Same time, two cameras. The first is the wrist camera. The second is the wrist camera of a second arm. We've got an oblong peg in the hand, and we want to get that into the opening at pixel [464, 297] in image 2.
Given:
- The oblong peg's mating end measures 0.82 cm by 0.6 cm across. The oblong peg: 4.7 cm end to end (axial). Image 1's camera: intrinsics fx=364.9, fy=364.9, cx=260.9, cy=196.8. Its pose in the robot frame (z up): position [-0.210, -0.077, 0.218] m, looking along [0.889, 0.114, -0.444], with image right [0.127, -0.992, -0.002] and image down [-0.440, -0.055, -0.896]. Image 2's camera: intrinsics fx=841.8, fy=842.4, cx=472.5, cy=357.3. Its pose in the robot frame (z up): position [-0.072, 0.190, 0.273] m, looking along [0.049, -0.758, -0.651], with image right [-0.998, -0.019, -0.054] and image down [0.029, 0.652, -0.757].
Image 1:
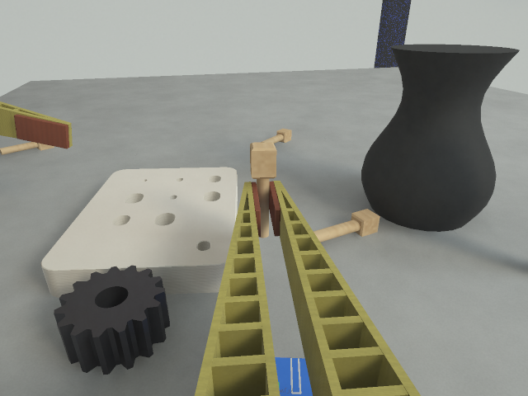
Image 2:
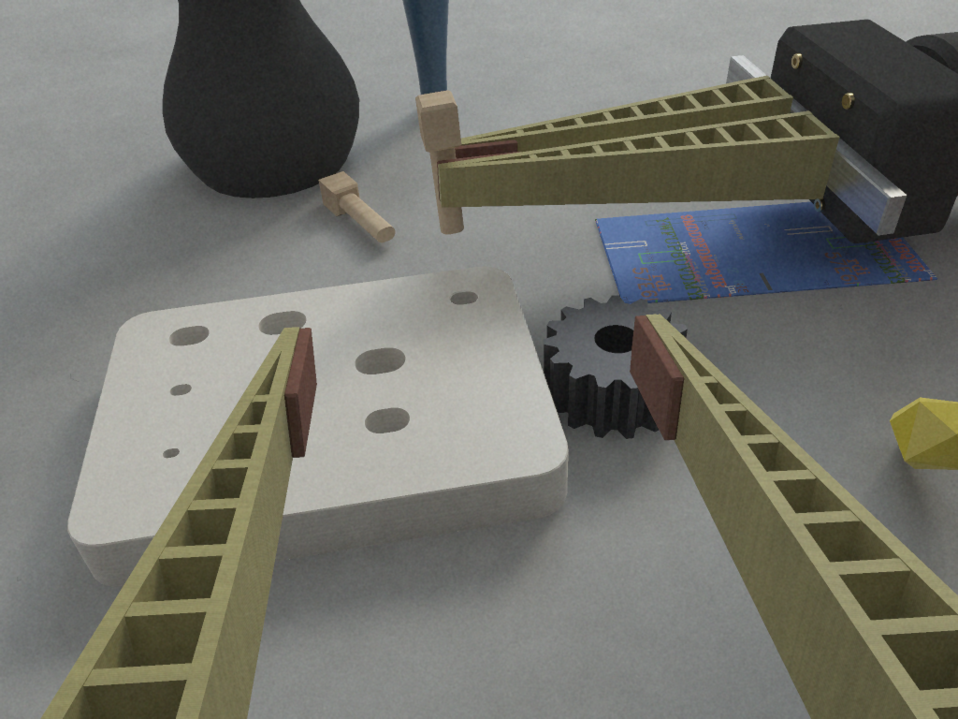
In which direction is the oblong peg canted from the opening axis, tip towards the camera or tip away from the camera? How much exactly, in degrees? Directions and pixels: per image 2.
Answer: Away, 0.1°
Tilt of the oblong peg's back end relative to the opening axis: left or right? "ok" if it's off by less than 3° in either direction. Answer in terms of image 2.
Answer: ok
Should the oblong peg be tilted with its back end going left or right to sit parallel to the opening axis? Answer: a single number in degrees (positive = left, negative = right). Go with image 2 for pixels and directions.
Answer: -2.3
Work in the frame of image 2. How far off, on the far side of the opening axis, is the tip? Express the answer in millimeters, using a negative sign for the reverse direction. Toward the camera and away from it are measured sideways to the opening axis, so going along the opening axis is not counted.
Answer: 30.5
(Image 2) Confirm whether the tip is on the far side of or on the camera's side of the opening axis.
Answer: Far side
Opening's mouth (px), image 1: (203, 245)
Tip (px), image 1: (262, 233)
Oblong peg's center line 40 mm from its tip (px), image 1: (262, 159)
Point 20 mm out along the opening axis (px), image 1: (200, 211)
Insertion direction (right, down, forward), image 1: [0.00, 0.90, 0.44]
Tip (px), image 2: (452, 229)
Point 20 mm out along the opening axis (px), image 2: (460, 244)
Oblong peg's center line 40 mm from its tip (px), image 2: (438, 119)
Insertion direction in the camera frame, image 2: [0.05, 0.76, 0.65]
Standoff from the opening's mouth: 6.6 mm
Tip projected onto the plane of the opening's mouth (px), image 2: (453, 245)
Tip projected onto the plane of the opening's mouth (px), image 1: (262, 244)
